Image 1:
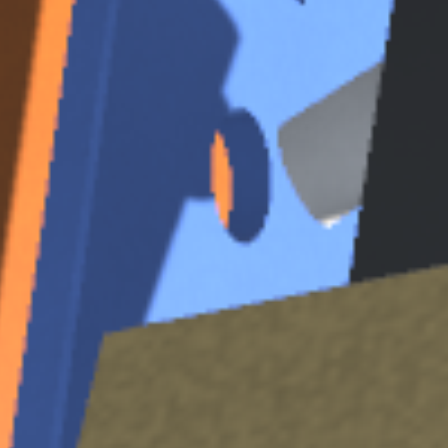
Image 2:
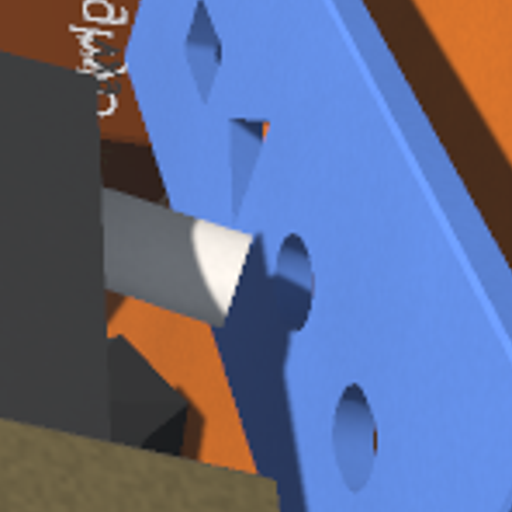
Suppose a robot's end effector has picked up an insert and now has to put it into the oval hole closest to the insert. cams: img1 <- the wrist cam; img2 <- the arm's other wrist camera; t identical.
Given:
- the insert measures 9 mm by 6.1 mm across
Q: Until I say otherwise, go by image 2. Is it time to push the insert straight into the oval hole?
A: No. Tilt the insert's back end 11° toward the bottom of the picture and 19° nearer to the camera, pivoting on its tip. Turn it 14° anticlockwise, as seen from its back end. Move the insert 0.8 mm further from the camera. Then push it straight in.
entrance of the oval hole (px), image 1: (242, 174)
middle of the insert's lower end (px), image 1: (306, 173)
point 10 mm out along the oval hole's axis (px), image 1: (373, 145)
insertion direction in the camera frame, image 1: [-0.91, 0.21, 0.37]
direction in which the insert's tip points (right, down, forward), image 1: [-0.84, 0.52, 0.16]
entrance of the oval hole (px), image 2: (293, 282)
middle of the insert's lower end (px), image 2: (237, 281)
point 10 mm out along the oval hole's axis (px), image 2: (175, 267)
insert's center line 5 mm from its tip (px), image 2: (177, 261)
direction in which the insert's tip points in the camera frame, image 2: [0.94, 0.32, -0.14]
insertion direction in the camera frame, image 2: [0.98, 0.12, 0.18]
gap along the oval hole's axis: 5.0 mm
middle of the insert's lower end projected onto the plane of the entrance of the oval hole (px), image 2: (296, 289)
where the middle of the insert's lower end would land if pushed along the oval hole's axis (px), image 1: (241, 187)
